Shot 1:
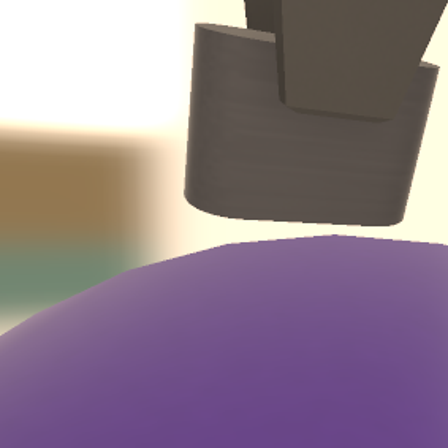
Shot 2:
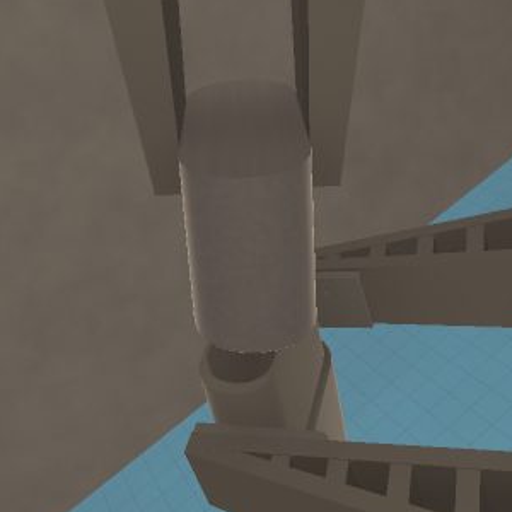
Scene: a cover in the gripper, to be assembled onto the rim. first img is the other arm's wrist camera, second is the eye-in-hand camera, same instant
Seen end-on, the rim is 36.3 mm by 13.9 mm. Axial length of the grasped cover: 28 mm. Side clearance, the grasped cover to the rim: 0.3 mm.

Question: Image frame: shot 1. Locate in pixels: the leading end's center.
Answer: (298, 204)

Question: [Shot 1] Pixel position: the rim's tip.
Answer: (334, 279)

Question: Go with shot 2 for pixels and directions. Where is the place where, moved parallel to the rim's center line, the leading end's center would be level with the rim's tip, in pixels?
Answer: (268, 343)

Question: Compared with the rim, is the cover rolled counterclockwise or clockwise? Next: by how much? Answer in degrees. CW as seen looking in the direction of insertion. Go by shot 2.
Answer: 19.4° counterclockwise

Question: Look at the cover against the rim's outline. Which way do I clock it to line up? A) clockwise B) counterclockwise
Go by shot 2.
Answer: A

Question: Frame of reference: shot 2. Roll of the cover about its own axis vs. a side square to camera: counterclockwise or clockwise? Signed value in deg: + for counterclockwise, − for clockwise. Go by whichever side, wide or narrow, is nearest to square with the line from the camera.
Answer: 0.0

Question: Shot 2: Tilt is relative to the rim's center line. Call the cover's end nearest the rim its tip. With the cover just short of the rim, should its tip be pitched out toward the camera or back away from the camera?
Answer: Back away from the camera

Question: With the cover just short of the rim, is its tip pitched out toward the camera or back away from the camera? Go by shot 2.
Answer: Out toward the camera

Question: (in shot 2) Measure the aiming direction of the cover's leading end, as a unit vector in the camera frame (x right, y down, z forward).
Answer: [0.09, 0.94, 0.34]

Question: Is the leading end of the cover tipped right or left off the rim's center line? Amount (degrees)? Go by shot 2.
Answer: 8.3° left

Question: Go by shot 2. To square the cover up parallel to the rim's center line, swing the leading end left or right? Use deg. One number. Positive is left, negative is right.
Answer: -8.3

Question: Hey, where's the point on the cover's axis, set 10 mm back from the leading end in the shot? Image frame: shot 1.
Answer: (306, 151)

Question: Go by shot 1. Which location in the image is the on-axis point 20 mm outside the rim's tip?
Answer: (334, 179)

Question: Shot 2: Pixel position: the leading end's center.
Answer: (252, 273)

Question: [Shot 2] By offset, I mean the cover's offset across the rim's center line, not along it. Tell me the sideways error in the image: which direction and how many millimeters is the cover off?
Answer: Right, 1 mm

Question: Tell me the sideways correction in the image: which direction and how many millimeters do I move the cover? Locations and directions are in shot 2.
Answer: Left, 1 mm

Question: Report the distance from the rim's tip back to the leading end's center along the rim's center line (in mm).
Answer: 16

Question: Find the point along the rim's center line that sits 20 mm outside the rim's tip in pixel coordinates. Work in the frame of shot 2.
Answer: (235, 230)

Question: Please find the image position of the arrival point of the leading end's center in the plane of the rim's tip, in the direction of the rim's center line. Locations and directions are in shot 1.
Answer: (300, 286)

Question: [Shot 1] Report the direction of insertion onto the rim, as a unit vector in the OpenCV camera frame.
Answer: [0.00, 0.93, 0.36]

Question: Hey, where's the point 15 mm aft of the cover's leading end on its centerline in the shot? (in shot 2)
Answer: (247, 193)

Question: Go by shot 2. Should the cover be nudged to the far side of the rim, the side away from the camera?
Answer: Yes

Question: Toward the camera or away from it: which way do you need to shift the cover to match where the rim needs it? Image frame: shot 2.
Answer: Away

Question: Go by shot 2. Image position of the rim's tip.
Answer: (256, 314)
